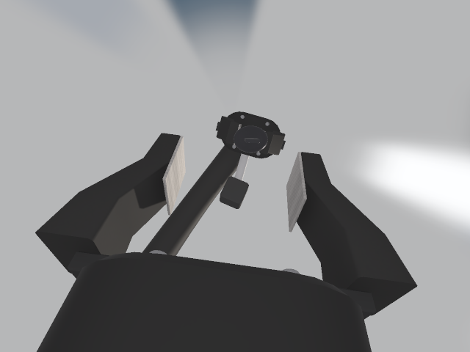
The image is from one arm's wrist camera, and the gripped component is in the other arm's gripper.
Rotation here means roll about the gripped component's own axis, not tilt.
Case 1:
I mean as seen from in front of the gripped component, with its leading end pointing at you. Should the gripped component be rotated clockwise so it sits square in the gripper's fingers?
yes
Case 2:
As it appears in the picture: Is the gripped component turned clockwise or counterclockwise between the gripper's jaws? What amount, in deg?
counterclockwise, 14°
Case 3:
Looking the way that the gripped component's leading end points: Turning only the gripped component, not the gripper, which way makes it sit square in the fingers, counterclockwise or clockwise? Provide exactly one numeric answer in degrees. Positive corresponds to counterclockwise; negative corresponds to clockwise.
+14
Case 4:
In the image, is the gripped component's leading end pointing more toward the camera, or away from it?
toward
